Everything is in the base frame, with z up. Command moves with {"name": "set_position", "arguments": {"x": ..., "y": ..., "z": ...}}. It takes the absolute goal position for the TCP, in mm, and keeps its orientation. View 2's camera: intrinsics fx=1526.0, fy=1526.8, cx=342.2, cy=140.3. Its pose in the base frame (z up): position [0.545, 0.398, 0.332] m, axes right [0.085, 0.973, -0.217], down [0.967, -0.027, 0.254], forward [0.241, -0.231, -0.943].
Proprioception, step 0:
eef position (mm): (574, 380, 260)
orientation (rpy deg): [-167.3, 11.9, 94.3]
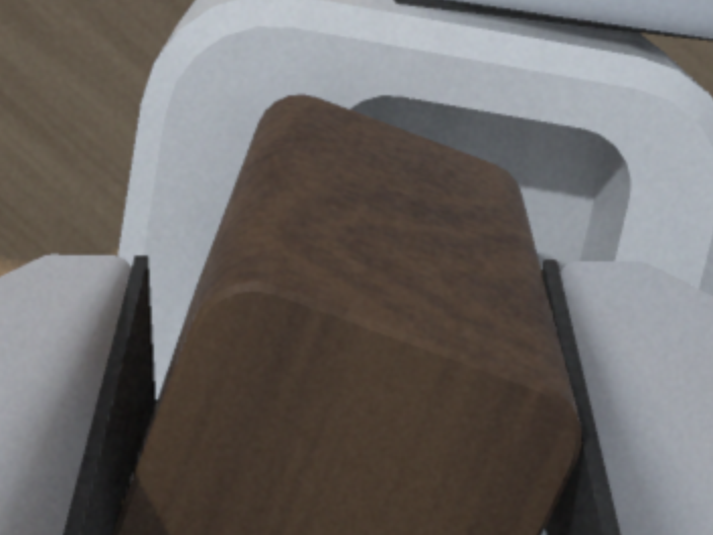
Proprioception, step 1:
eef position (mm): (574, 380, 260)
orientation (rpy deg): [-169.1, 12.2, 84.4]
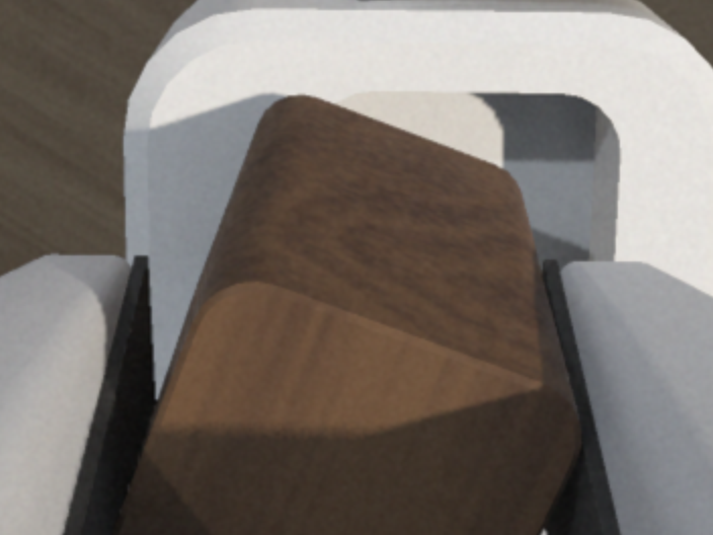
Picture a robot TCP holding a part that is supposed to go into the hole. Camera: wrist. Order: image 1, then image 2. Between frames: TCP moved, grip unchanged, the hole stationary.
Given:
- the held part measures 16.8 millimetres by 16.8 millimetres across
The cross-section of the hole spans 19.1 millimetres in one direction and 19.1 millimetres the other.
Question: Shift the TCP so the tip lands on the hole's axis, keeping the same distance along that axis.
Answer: {"name": "set_position", "arguments": {"x": 575, "y": 387, "z": 259}}
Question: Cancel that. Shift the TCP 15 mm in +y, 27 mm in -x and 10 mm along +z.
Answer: {"name": "set_position", "arguments": {"x": 547, "y": 395, "z": 270}}
